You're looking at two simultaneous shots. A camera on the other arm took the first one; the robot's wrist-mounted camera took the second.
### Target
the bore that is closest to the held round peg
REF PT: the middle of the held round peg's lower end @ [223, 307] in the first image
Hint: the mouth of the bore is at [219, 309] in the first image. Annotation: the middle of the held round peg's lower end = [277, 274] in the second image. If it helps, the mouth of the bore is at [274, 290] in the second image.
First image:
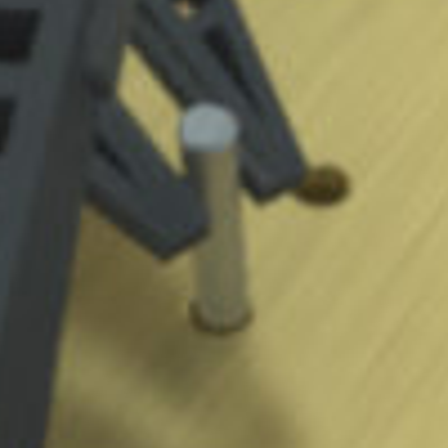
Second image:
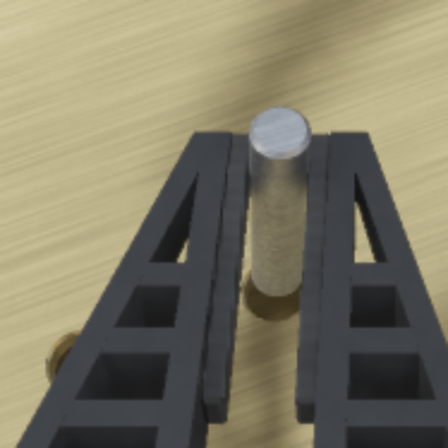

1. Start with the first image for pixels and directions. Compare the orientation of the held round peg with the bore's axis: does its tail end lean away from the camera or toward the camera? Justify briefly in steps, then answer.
Tip at [223, 307]
30 mm back along its center line: [209, 159]
If it were straight, that would be at [215, 131]
The difference has a component of 25.0 px toward the camera
At about 5.94 px/mm, that's 25.0 / 5.94 = 4.2 mm
Its tail end leans asin(4.2 / 30) = 8° that way, so its tip points away from the camera
Answer: toward
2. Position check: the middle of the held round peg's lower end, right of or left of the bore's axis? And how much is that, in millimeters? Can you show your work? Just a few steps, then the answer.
Tip at [223, 307], bore at [219, 309]
Gap along the axis ≈ 2.0 mm
Pushed straight in, it lands at [224, 317]
Its miss has a component of 4.0 px right
Scale that way ≈ 7.88 px/mm
Offset = 4.0 / 7.88 = 0.5 mm
Answer: right, 0.5 mm
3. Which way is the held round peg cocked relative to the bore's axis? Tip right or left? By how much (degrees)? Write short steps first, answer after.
Tip at [223, 307]
30 mm back along its center line: [209, 159]
If it were straight, that would be at [215, 131]
The difference has a component of 7.3 px left
At about 8.75 px/mm, that's 7.3 / 8.75 = 0.8 mm
Its tail end leans asin(0.8 / 30) = 2° that way, so its tip points right
Answer: right, 2 degrees
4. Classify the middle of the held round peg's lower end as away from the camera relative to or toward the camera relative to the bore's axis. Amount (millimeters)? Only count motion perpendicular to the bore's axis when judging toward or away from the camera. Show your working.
The first image: tip at [223, 307], bore at [219, 309]
The second image: tip at [277, 274], bore at [274, 290]
Let g be the gap along the axis, d the offset away from the first image's camera, and s the offset to the right in the first image
s ≈ 0.5 mm
In the first image it looks 0.3 mm out along the axis: 0.67 g + 0.74 d = 0.3
In the second image it looks 1.9 mm out along the axis: 0.35 g - 0.55 d + 0.76 s = 1.9
Solving: g = 2.1 mm, d = -1.5 mm
Answer: toward, 1.5 mm
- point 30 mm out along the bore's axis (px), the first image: [211, 136]
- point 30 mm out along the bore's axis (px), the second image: [247, 200]
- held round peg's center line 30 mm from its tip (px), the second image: [279, 157]
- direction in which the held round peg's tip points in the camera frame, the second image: [-0.08, 0.52, 0.85]
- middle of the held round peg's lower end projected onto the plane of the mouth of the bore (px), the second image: [278, 279]
